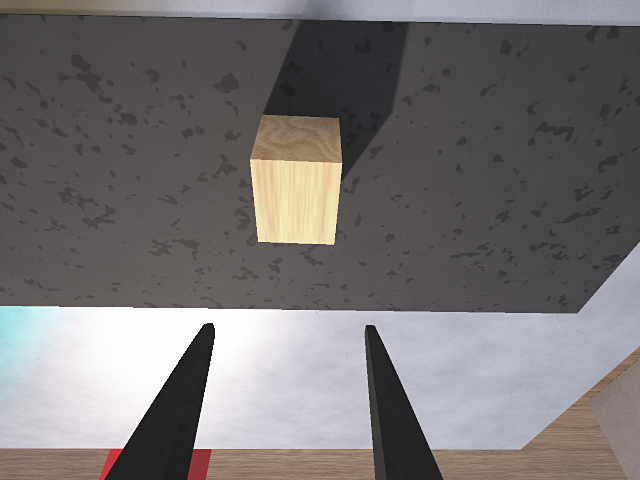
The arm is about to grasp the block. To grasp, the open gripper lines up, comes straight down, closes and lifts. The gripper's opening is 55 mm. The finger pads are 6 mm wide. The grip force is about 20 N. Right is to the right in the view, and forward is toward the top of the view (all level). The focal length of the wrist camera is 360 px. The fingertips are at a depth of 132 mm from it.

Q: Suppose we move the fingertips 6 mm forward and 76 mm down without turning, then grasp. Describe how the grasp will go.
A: It's held firmly, and lifts cleanly.

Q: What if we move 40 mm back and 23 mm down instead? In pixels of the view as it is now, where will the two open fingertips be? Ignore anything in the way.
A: (241, 332) and (354, 333)

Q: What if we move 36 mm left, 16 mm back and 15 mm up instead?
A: (117, 385) and (267, 386)

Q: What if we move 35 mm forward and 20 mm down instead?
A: (206, 218) and (369, 220)
